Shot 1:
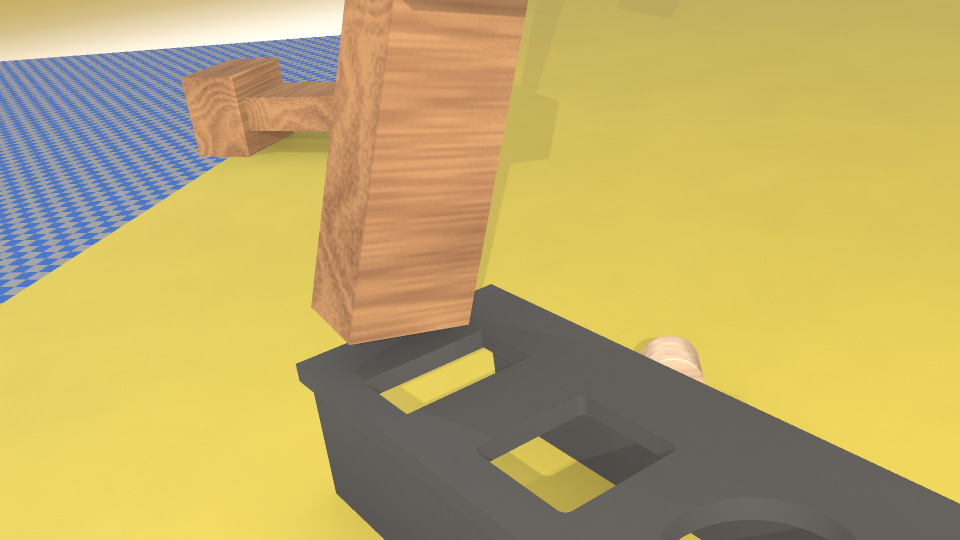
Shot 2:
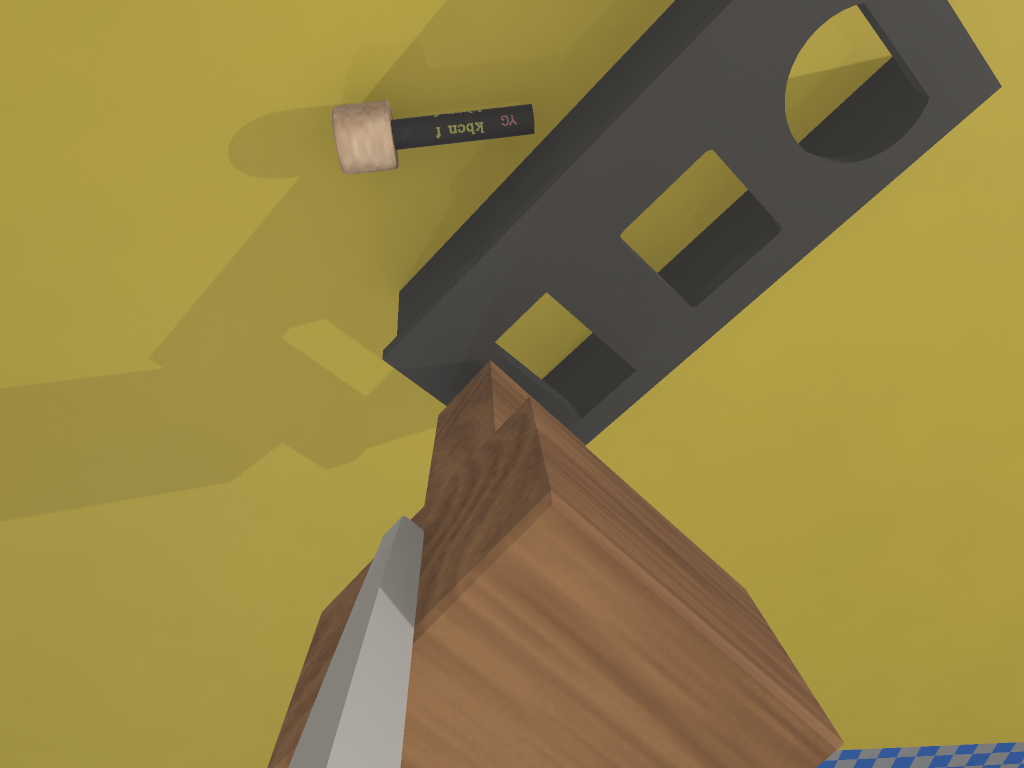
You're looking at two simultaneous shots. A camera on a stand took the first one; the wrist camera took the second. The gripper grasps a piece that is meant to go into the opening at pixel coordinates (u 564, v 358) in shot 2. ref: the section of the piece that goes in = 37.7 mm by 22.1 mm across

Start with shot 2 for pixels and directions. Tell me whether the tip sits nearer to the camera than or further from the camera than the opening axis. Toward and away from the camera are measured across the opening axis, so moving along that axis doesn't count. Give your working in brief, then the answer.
Shot 2: tip at (512, 429), opening at (564, 358)
Shot 1: tip at (390, 315), opening at (446, 369)
Let g be the gap along the axis, d the offset away from shot 2's camera, and s the offset to the right in shot 2
s ≈ -19.6 mm
In shot 2 it looks 15.1 mm out along the axis: 0.52 g + 0.85 d + 0.07 s = 15.1
In shot 1 it looks 16.9 mm out along the axis: 0.88 g + 0.04 d - 0.48 s = 16.9
Solving: g = 7.9 mm, d = 14.6 mm
Answer: Further

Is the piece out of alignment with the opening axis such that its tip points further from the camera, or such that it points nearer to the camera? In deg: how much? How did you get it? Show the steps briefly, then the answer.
Tip at (512, 429)
50 mm back along its center line: (521, 498)
If it were straight, that would be at (533, 549)
The difference has a component of 46.2 px nearer to the camera
At about 3.24 px/mm, that's 46.2 / 3.24 = 14.3 mm
Its rear end leans asin(14.3 / 50) = 17° that way, so its tip points further from the camera
Answer: 17° further

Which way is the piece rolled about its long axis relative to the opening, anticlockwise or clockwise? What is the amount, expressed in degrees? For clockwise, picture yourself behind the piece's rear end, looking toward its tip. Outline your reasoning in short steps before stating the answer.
Across its tip, its midline runs from (486, 456) to (538, 402)
Matched to the opening, that would run from (486, 456) to (538, 402)
So it's rolled about 0°
Answer: 0°
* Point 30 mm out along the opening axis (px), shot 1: (430, 264)
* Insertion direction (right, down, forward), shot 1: [0.12, 0.91, 0.40]
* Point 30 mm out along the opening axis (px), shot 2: (582, 416)
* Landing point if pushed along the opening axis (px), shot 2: (509, 414)
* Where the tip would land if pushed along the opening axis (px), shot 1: (395, 341)

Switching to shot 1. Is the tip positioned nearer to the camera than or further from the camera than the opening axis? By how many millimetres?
21.0 mm further

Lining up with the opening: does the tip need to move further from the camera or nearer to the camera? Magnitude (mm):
21.0 mm nearer
